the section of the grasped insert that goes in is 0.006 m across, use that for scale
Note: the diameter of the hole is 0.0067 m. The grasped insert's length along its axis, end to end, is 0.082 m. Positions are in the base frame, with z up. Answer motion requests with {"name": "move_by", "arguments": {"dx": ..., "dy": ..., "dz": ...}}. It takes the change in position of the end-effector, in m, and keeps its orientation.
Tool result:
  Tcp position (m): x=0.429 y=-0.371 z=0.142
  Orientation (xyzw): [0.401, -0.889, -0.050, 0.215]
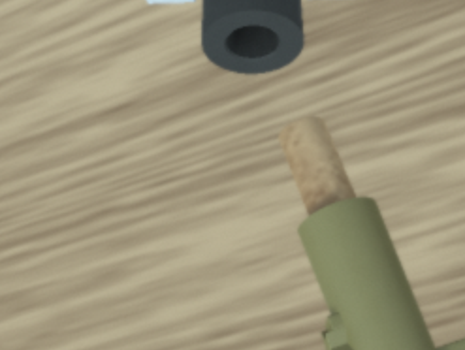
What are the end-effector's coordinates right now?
x=0.429 y=-0.371 z=0.142
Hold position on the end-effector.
{"name": "move_by", "arguments": {"dx": 0.000, "dy": 0.000, "dz": 0.000}}
